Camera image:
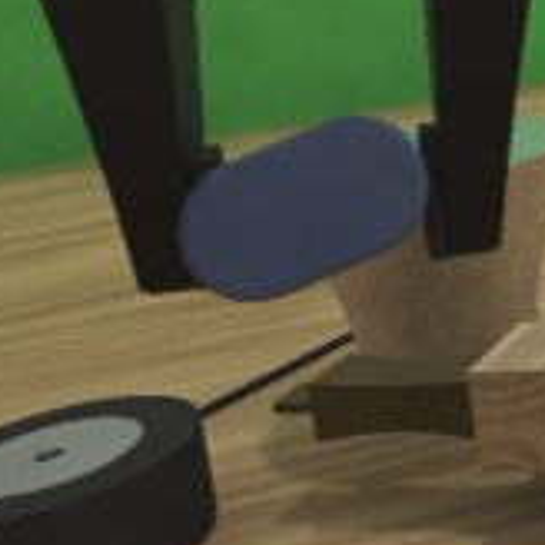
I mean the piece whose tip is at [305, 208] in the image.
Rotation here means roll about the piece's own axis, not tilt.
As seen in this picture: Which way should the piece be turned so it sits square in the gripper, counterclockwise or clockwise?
Clockwise
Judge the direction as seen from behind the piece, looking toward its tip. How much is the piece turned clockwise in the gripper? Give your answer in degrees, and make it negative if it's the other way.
17
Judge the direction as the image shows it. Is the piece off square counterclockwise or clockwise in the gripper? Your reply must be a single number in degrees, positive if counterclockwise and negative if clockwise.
17
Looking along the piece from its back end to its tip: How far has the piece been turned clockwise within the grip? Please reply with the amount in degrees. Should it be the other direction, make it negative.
17
